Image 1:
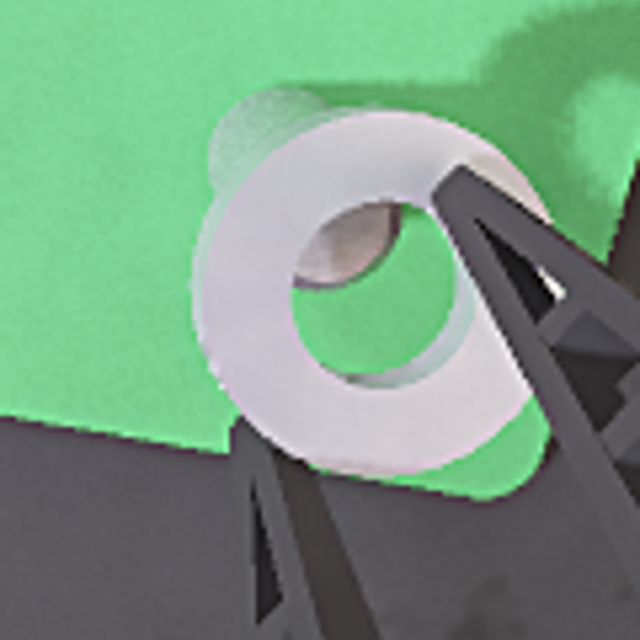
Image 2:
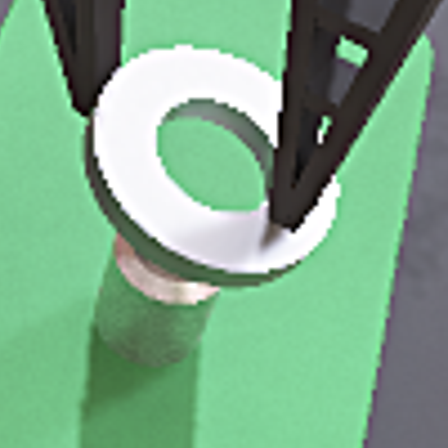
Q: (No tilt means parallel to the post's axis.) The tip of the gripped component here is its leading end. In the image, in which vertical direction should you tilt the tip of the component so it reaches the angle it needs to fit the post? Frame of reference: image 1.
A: Up
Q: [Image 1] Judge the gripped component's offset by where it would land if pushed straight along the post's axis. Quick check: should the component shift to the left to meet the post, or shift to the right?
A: It should shift to the right.
